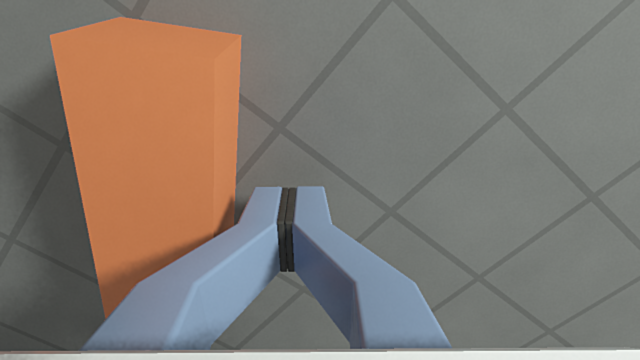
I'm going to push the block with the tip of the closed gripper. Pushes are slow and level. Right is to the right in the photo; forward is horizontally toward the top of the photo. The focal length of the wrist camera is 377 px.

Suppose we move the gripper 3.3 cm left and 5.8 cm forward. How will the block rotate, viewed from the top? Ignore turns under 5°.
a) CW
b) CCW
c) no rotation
b
